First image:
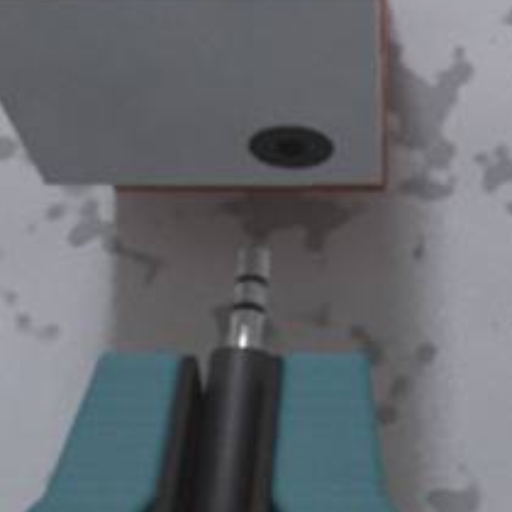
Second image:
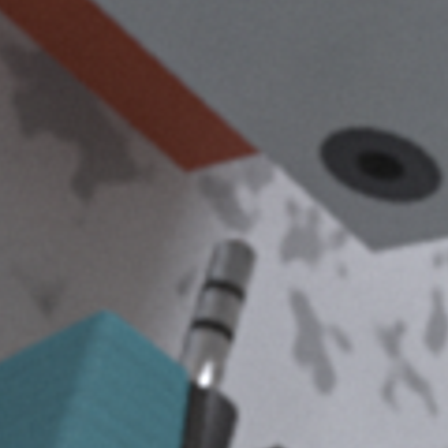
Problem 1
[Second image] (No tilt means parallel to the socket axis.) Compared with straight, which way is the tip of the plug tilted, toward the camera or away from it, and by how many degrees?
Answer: Away from the camera, 4.9°

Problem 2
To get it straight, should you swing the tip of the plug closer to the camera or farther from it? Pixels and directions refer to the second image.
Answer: closer

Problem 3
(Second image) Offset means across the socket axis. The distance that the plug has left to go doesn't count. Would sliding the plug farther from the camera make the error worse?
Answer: Yes

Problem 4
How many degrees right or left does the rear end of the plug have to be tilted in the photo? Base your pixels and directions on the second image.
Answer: 2.7° left.

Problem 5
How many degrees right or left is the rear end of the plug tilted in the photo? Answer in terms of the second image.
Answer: 2.7° right.

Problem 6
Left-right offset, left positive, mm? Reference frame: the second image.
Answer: 8.6 mm
